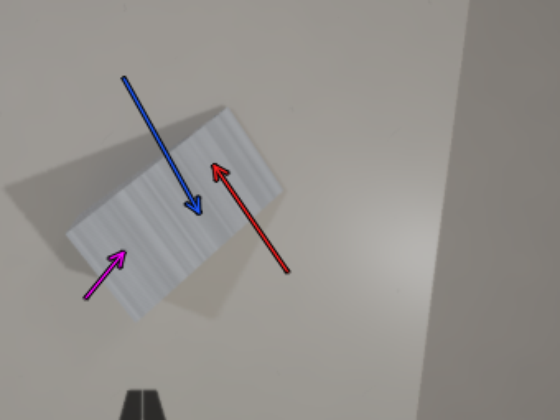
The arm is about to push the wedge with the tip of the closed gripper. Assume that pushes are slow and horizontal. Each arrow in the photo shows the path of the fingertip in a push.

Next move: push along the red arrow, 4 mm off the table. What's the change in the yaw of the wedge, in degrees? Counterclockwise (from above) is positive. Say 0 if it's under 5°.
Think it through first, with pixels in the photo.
The push goes from (287, 271) to (214, 165).
In the photo, it goes mostly up.
The center of mass is at (159, 223). Projected to the push's height, it's at (158, 218).
The push's line passes right of the center of mass.
Pushing up, right of the center of mass, turns it counterclockwise.
Answer: 33
